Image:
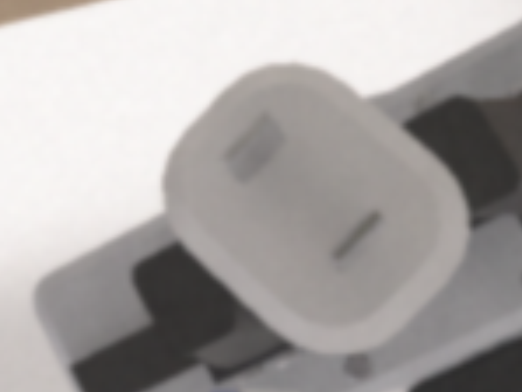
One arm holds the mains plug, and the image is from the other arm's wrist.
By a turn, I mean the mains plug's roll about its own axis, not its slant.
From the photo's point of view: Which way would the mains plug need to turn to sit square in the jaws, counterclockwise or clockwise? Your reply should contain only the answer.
clockwise
